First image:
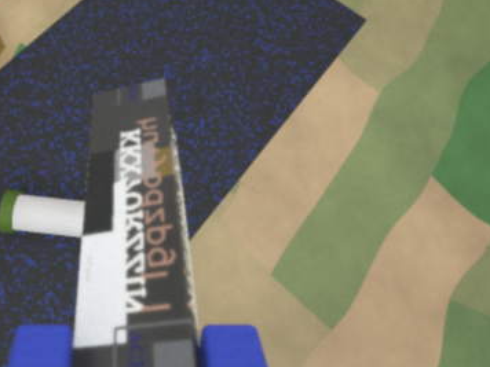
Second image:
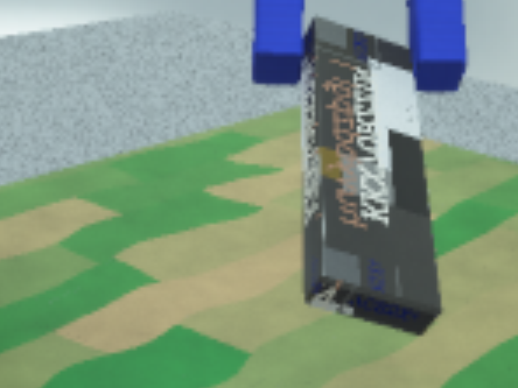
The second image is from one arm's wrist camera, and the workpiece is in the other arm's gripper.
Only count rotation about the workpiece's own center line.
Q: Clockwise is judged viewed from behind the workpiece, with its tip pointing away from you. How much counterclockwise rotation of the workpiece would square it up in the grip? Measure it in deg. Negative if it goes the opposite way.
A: -18
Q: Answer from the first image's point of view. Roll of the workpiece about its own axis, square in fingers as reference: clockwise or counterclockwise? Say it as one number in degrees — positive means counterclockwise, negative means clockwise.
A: +18
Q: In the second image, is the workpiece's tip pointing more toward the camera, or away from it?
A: Toward
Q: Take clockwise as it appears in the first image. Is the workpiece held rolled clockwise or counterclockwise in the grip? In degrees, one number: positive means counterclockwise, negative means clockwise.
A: +18
